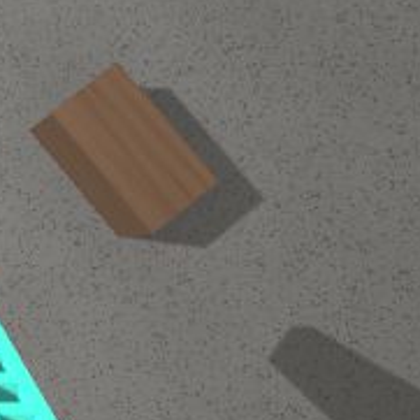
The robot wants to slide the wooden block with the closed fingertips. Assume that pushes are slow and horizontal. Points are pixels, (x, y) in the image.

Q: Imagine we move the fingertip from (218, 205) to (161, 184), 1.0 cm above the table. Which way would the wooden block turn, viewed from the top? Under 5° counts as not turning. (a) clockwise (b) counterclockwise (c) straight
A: c
